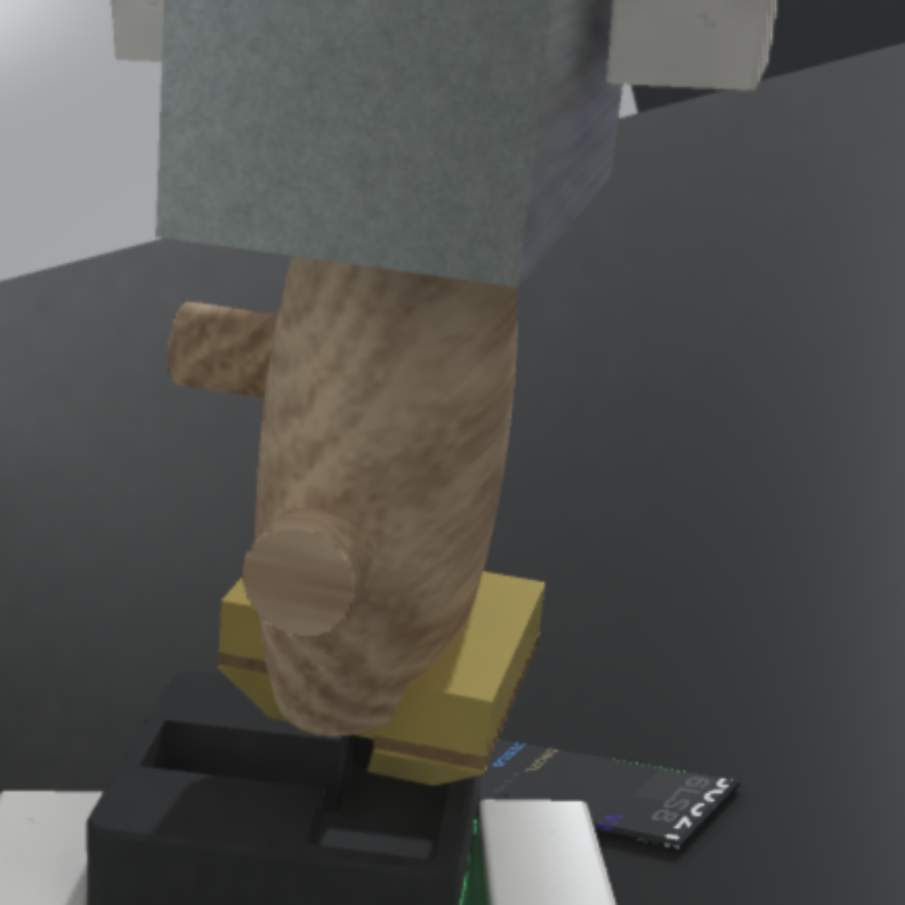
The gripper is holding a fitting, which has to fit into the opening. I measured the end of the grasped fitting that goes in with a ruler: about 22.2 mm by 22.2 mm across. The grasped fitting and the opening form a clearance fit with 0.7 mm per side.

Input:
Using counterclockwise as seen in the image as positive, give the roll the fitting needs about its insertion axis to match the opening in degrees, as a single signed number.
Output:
6

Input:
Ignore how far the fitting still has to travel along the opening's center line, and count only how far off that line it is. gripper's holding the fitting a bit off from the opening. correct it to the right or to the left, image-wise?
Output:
to the left

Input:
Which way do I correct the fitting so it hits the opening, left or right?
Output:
left

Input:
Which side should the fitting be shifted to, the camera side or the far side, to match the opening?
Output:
The camera side, 1.0 mm.

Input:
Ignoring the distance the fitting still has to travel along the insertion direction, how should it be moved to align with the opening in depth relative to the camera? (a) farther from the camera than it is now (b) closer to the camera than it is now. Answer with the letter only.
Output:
b

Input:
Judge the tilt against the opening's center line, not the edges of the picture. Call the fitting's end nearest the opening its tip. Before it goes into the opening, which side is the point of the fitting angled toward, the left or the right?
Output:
It's angled toward the left.

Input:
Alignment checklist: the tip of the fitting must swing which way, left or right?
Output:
right
